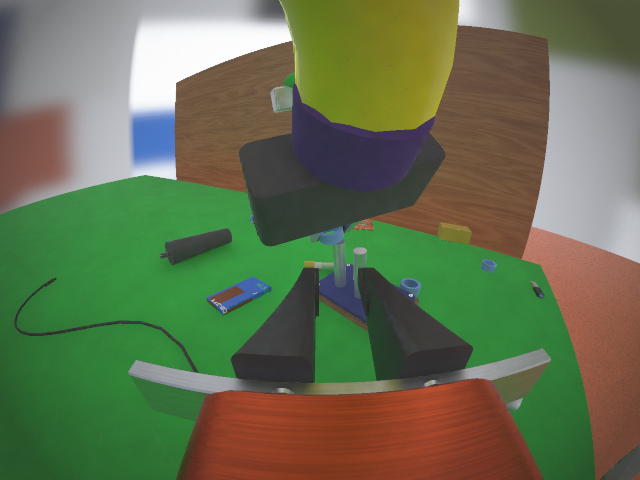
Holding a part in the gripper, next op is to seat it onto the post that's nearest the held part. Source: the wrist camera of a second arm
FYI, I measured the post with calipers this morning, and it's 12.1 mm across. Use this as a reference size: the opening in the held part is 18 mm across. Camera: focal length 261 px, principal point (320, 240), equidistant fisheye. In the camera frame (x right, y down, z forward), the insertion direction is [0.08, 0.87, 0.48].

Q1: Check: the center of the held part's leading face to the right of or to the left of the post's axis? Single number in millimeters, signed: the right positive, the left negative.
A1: -7
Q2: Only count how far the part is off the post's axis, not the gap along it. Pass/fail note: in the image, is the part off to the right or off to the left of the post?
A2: Off to the left
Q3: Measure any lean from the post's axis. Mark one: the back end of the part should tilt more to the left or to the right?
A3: right
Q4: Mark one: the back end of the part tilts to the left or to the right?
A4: left
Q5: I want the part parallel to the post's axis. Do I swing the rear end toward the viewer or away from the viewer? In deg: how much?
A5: 10° away
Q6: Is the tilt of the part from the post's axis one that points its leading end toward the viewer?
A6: No
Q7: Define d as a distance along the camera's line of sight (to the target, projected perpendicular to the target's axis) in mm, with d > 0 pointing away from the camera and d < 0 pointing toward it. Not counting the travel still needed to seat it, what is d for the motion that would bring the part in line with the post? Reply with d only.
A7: -5
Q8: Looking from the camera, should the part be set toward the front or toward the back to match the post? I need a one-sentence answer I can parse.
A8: It should be set toward the front.
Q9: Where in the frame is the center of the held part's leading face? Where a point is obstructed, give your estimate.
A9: (331, 236)
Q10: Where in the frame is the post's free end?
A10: (338, 241)
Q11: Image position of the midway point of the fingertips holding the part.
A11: (329, 235)
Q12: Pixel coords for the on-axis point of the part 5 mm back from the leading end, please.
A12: (330, 232)
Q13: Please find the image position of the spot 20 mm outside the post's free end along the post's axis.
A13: (337, 222)
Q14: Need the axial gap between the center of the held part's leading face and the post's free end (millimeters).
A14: 3
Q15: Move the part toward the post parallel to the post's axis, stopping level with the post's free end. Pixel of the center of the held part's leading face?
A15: (331, 239)
